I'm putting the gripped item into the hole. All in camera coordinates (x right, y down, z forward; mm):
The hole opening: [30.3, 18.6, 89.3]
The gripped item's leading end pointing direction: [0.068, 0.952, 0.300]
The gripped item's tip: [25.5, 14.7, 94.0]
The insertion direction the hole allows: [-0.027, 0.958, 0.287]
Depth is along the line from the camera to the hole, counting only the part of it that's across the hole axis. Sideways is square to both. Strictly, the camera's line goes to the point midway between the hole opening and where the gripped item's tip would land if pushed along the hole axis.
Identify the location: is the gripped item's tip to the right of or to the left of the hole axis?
left
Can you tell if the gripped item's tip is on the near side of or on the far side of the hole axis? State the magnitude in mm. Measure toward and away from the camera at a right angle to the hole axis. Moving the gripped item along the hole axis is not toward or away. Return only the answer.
far side, 3.7 mm
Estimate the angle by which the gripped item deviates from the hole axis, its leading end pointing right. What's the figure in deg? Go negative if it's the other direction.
5
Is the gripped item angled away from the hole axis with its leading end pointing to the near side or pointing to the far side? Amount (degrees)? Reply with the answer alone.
far side, 3°
